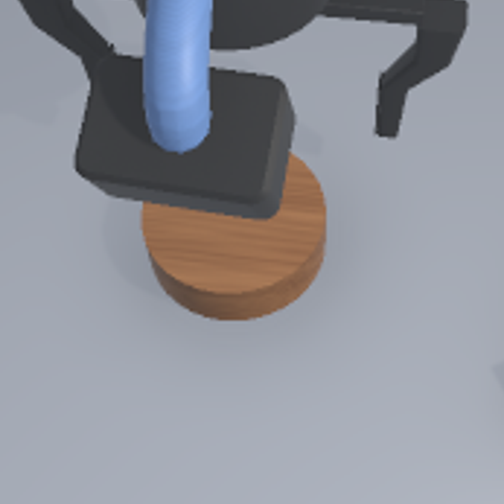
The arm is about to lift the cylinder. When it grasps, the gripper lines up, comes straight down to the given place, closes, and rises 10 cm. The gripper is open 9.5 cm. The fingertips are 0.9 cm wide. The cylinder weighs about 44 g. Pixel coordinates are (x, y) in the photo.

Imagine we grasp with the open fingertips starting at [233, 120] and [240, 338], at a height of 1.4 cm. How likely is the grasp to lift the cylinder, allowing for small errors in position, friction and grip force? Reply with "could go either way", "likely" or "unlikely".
likely
